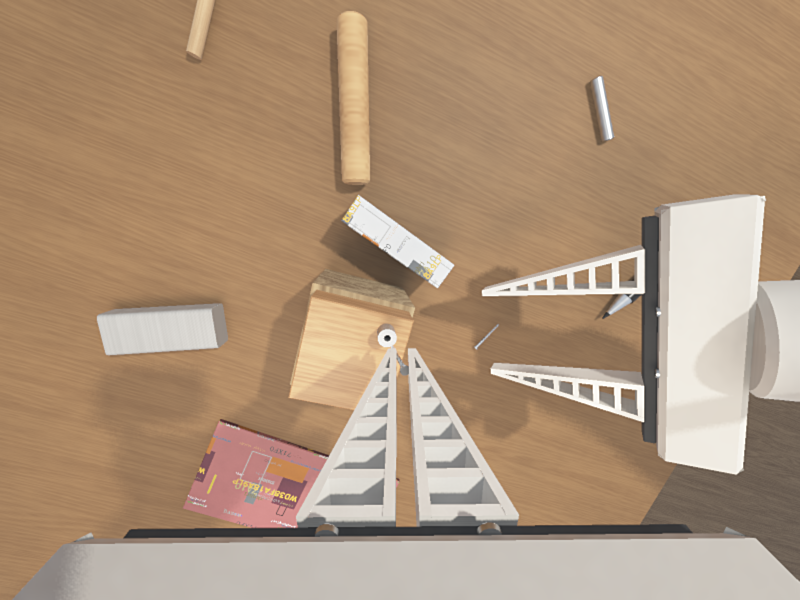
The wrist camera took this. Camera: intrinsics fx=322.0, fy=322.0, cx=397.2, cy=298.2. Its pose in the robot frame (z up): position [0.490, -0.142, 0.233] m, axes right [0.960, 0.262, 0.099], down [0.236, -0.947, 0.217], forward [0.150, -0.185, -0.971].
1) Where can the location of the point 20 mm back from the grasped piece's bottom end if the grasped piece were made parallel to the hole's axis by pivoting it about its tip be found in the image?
(395, 361)
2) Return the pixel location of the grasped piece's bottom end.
(391, 345)
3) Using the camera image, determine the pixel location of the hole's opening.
(387, 338)
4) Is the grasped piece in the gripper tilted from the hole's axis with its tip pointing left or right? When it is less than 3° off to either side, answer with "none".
left
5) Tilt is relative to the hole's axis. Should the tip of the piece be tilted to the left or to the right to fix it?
The tip should be tilted to the right.
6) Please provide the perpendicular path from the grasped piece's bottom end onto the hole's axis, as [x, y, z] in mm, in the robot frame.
[-1.6, 0.0, 0.0]
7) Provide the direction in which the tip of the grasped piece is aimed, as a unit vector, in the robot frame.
[-0.11, -0.03, -0.99]
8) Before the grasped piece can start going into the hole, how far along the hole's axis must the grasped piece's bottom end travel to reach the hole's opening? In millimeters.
10.5 mm
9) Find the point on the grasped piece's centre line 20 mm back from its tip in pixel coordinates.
(399, 361)
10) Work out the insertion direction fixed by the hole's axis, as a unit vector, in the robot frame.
[0.00, 0.00, -1.00]
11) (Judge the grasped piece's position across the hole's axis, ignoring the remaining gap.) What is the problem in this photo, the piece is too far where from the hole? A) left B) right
B
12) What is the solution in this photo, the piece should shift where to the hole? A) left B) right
A
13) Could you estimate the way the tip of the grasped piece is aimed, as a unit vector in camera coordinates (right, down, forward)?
[-0.21, -0.22, 0.95]
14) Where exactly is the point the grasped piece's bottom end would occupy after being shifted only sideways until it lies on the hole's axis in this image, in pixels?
(388, 345)
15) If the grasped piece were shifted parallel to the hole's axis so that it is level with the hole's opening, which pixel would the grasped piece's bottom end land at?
(390, 339)
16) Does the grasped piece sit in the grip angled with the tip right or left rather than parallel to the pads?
left
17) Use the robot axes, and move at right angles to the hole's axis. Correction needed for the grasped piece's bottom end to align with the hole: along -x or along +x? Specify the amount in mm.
1.6 mm -x
